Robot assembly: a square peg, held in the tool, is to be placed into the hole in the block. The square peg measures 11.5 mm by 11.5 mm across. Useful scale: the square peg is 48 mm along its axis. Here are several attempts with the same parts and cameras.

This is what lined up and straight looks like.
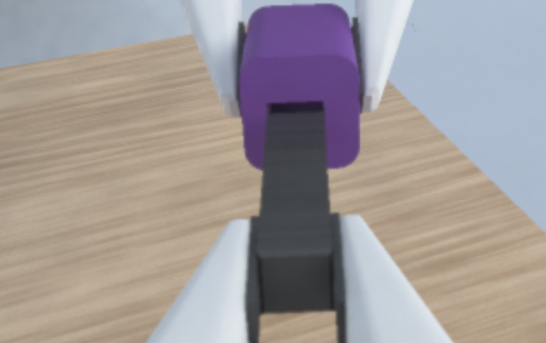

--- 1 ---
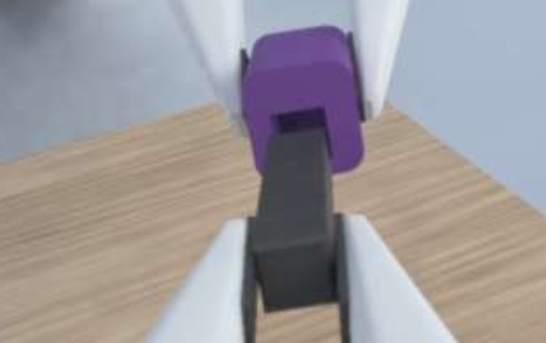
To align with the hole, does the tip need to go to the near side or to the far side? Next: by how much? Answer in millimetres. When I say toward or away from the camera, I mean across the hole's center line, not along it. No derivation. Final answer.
0.2 mm to the far side

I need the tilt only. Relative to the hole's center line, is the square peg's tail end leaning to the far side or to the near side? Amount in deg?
0°

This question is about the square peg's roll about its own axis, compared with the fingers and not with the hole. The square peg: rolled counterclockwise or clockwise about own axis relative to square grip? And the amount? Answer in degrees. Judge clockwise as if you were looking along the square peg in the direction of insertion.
7° counterclockwise

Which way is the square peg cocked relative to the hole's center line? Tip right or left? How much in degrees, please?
0°

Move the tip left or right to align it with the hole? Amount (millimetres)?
0.0 mm

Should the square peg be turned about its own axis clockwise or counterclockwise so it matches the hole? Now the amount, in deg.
0°
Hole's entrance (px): [301, 136]
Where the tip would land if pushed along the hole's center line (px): [301, 136]
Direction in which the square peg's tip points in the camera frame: [-0.01, -0.22, 0.98]

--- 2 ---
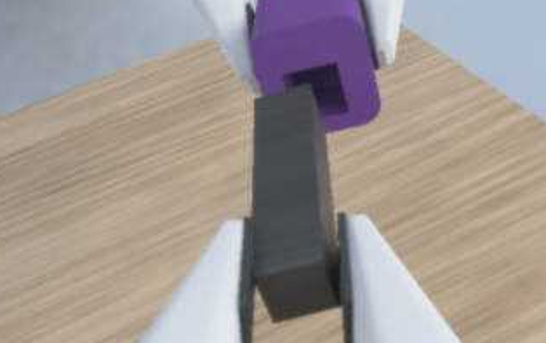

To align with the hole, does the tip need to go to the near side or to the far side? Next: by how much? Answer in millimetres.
1.1 mm to the far side

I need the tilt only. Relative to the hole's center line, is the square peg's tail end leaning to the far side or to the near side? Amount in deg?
8° to the far side

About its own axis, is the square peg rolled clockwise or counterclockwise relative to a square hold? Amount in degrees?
14° counterclockwise

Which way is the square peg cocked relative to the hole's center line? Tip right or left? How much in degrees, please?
1° left

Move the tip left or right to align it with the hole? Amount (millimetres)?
5.3 mm right

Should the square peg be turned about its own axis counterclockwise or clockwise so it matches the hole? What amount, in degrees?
3° clockwise
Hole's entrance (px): [315, 93]
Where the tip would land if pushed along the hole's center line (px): [290, 89]
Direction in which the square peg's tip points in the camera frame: [-0.06, -0.47, 0.88]

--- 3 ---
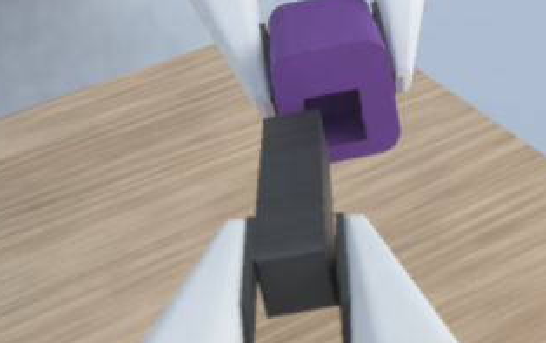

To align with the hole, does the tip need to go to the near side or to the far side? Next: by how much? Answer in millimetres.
0.8 mm to the near side

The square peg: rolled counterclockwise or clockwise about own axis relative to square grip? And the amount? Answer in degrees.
9° counterclockwise

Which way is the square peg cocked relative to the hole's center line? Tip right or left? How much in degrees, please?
3° right

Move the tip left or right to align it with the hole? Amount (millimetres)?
8.3 mm right

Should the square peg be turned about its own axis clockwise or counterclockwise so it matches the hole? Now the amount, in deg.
1° clockwise
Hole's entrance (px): [334, 119]
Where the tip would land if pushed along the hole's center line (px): [295, 129]
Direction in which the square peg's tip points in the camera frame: [-0.03, -0.33, 0.94]

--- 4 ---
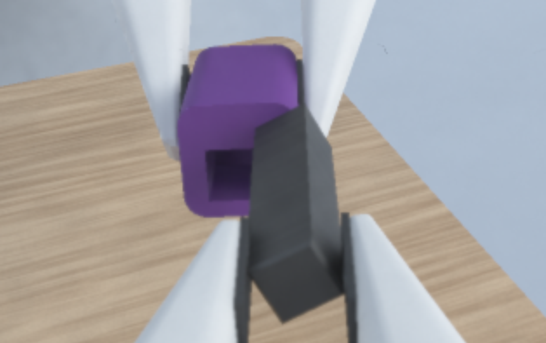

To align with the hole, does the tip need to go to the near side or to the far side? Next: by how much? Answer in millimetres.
10.0 mm to the far side

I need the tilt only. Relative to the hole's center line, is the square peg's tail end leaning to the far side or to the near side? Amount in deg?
0°

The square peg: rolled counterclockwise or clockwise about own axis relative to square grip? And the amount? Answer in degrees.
26° counterclockwise

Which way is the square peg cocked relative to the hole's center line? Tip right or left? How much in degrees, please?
1° left

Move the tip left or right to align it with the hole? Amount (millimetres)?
11.1 mm left

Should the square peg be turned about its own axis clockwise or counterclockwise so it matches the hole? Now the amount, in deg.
26° clockwise
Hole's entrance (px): [235, 175]
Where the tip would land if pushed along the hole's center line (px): [293, 135]
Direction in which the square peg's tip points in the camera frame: [-0.04, -0.34, 0.94]

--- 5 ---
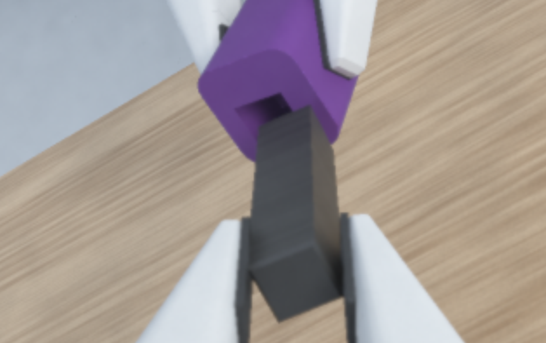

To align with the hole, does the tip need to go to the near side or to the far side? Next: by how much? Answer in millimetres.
3.1 mm to the far side

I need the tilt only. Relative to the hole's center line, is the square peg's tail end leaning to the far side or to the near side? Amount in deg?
17° to the near side

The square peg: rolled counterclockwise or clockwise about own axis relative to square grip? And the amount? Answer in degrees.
23° counterclockwise

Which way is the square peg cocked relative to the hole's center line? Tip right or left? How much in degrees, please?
9° left

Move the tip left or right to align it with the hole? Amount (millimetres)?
5.9 mm left

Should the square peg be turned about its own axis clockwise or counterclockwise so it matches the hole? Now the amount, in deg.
5° counterclockwise
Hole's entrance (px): [271, 122]
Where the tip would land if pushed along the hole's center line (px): [302, 122]
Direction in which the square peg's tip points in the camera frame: [-0.03, -0.33, 0.94]

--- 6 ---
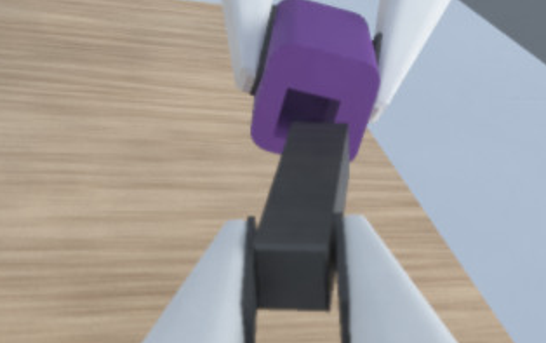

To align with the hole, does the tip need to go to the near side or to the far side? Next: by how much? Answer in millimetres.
0.7 mm to the near side

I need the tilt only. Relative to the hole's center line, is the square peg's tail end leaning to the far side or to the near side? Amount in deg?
4° to the near side

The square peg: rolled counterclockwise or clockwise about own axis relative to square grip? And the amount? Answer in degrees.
0°

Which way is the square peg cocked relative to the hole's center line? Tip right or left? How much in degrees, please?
7° right

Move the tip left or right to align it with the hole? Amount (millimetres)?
2.8 mm left

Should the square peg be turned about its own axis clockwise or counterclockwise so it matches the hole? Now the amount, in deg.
18° clockwise
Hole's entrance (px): [306, 118]
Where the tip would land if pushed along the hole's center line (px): [319, 121]
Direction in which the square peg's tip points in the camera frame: [0.09, -0.27, 0.96]

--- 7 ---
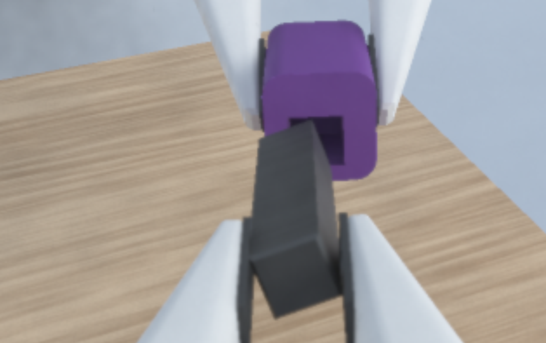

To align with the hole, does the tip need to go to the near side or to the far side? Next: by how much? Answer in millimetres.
3.1 mm to the far side

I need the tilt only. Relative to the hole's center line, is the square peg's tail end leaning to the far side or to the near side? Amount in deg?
5° to the near side

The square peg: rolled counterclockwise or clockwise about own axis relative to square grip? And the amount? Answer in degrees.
18° counterclockwise

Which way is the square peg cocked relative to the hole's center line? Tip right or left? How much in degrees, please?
0°

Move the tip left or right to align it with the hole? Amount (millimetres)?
4.5 mm right

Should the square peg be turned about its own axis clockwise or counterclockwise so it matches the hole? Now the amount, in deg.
18° clockwise
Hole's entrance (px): [316, 141]
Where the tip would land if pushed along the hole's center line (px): [295, 129]
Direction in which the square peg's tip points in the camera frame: [-0.03, -0.24, 0.97]
